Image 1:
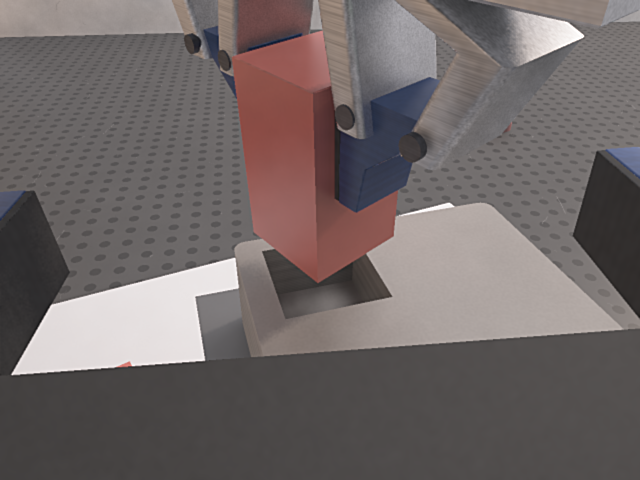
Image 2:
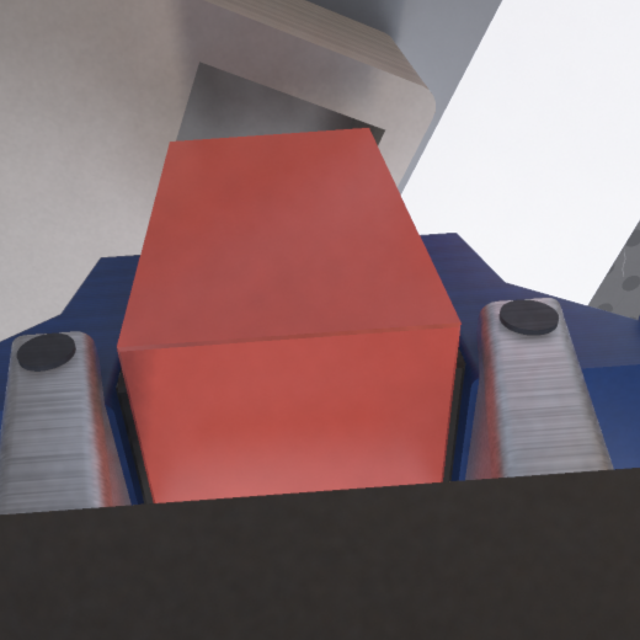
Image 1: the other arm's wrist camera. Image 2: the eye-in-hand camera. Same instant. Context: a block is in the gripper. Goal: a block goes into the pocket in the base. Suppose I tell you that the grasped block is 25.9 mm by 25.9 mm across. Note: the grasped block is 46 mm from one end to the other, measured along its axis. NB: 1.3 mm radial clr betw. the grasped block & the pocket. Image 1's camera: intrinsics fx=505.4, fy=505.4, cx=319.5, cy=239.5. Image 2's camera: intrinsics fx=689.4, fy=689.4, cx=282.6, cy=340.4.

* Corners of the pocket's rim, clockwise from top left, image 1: (261, 251), (354, 235), (392, 296), (285, 319)
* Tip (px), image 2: (275, 225)

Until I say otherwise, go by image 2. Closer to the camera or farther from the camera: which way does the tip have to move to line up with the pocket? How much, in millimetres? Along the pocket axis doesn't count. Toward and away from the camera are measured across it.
0.8 mm closer

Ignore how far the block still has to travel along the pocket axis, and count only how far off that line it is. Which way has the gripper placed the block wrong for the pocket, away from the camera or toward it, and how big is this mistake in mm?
Away from the camera, 0.8 mm.
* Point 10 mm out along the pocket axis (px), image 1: (324, 243)
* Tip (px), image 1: (323, 235)
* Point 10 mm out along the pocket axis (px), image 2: (265, 215)
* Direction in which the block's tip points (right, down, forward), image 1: [0.02, 0.78, 0.63]
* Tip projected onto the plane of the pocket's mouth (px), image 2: (270, 188)
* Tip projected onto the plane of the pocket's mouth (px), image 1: (322, 269)
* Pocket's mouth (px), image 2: (262, 185)
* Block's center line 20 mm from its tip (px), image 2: (282, 299)

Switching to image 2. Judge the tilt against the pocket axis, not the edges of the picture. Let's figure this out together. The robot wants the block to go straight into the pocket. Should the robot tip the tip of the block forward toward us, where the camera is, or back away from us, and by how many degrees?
Forward toward us, 3.0 degrees.
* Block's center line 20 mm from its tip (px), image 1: (322, 168)

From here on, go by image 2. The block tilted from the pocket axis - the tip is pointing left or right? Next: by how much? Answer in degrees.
0.9° right

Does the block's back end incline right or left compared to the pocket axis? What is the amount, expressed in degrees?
0.9° left

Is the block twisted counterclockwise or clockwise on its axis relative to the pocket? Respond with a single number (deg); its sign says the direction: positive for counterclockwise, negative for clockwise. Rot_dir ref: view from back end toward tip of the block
23.9

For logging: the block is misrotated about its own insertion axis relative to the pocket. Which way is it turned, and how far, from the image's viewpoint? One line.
counterclockwise 23.9 degrees
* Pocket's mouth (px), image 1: (323, 272)
